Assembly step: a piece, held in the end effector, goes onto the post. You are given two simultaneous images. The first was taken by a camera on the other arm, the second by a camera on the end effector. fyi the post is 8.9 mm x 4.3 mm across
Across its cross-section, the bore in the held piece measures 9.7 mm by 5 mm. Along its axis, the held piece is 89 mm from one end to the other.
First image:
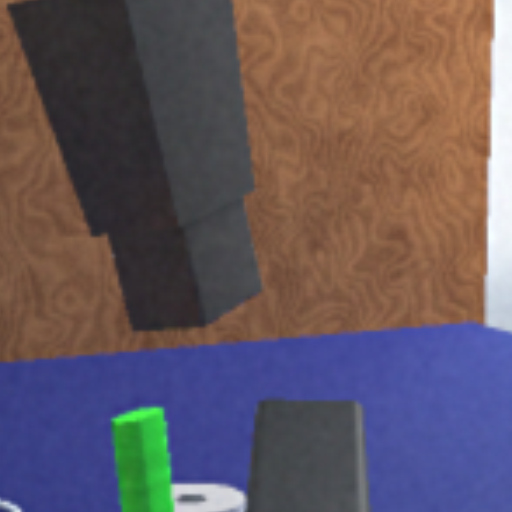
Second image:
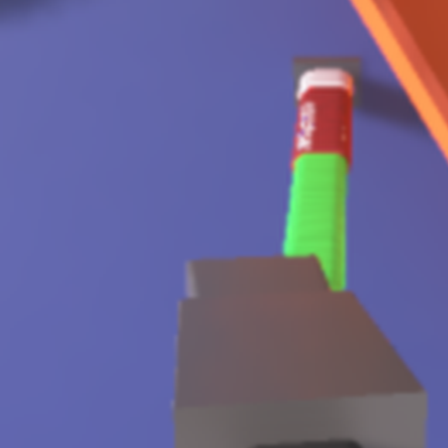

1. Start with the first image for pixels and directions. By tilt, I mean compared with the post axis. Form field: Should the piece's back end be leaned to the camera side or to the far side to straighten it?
The back end should be leaned 7° to the far side.
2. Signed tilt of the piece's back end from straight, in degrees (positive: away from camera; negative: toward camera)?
-7°
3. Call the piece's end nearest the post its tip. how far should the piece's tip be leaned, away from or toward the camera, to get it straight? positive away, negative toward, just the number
-7°
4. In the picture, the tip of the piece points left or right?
right
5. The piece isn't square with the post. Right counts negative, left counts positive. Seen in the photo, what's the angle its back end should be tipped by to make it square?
-7°
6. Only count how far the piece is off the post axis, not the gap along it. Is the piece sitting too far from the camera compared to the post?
Yes
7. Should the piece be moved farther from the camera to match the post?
No
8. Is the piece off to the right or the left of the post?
It's off to the right.
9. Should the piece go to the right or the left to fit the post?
It should go to the left.
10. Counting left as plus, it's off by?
-10 mm
